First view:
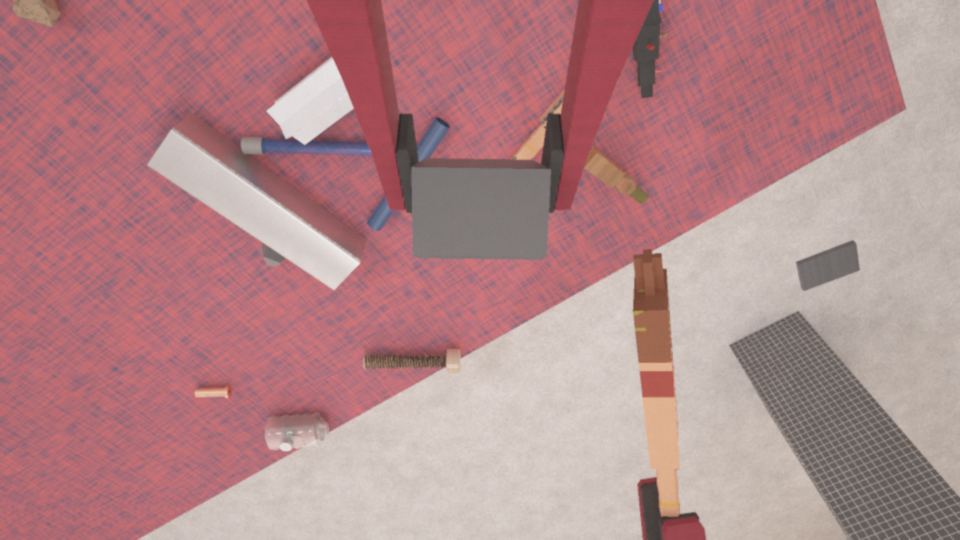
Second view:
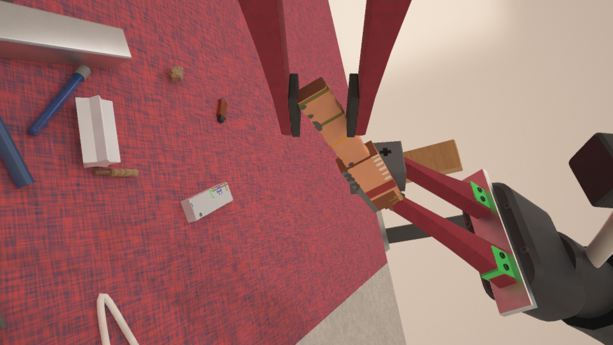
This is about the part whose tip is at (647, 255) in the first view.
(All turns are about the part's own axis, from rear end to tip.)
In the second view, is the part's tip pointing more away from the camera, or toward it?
away

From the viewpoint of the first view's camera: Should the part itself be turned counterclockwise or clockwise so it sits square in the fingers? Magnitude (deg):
counterclockwise, 20 degrees

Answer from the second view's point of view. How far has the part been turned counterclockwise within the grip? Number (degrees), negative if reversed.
20

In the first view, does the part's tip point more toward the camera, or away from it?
toward
